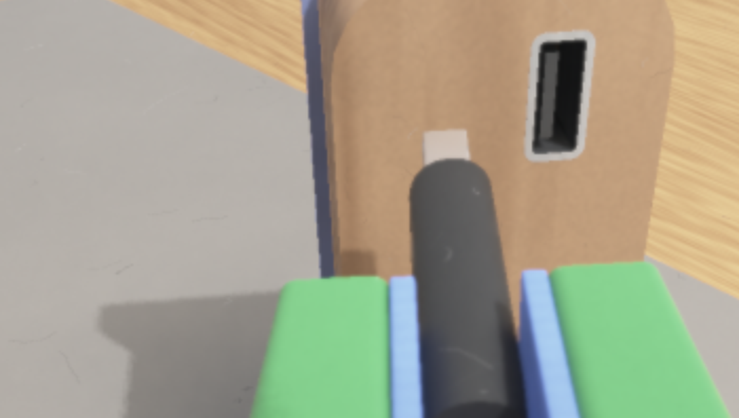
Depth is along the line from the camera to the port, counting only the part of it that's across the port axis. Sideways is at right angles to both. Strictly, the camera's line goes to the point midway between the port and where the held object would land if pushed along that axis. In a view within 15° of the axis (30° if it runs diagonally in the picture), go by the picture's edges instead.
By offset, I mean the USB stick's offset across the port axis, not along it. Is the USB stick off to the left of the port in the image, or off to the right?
It's off to the left.

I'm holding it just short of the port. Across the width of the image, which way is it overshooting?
To the left.

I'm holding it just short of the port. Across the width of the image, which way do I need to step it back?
To the right.

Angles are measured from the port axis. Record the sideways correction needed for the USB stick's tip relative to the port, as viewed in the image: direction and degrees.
Left, 5°
